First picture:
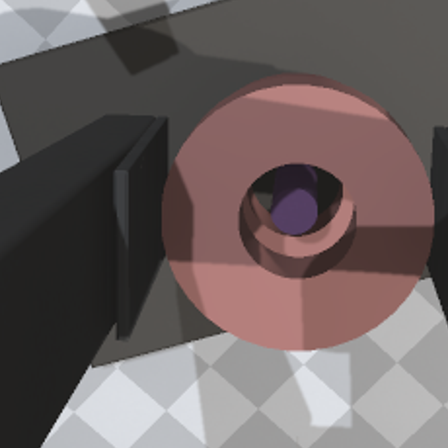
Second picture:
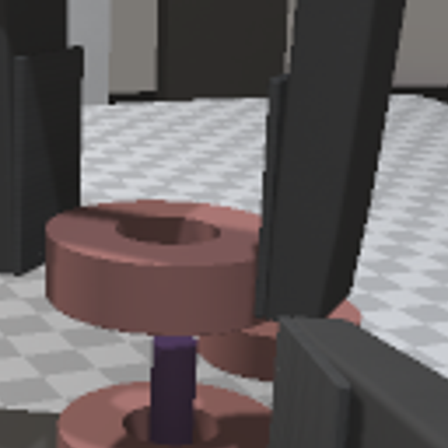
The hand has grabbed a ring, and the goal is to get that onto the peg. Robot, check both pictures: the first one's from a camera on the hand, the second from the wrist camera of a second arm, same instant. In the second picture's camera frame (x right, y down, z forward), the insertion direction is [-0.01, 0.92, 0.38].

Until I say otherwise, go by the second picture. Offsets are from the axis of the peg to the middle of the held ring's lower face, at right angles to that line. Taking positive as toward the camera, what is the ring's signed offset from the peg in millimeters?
+3 mm
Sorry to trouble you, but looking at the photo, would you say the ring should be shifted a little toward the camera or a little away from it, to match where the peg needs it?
away
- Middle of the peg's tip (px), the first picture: (294, 211)
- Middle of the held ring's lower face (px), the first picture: (298, 203)
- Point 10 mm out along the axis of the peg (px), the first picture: (293, 226)
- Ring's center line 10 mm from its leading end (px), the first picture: (297, 218)
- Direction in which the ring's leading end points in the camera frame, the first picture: [0.01, -0.22, 0.98]
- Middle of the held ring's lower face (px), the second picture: (165, 295)
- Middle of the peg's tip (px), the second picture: (175, 341)
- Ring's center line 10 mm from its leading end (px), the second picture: (167, 239)
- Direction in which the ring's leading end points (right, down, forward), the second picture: [-0.01, 0.92, 0.38]
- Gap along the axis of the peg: 10 mm
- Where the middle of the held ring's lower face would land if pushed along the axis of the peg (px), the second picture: (163, 347)
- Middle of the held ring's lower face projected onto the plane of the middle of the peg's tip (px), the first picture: (298, 190)
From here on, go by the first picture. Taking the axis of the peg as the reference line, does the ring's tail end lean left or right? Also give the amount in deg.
0°
